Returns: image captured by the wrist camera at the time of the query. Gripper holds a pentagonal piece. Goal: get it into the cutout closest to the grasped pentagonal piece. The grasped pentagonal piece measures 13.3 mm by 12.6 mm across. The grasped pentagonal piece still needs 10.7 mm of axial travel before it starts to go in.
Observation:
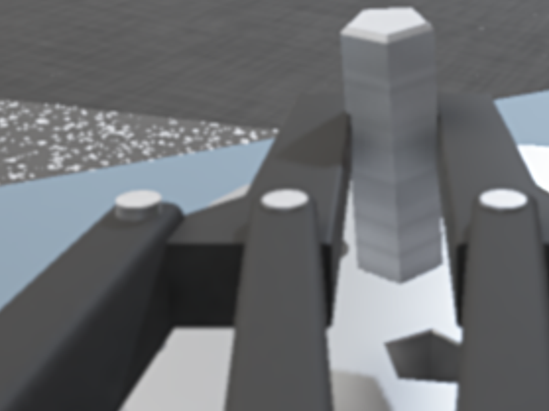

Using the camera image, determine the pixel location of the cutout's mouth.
(430, 356)

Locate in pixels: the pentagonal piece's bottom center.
(400, 263)

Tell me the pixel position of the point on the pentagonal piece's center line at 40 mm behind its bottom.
(387, 21)

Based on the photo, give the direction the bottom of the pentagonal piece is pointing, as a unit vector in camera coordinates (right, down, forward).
[0.05, 0.94, 0.33]

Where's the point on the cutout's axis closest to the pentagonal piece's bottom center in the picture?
(435, 293)

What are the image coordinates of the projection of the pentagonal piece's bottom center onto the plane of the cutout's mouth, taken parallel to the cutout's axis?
(396, 324)

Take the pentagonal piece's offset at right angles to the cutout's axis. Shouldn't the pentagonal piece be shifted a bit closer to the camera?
Yes

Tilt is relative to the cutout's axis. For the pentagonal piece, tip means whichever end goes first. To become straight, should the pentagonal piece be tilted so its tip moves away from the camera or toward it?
It should be tilted so its tip moves toward the camera.

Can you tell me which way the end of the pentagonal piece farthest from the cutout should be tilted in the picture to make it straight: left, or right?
Right

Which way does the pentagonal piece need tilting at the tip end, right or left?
Left
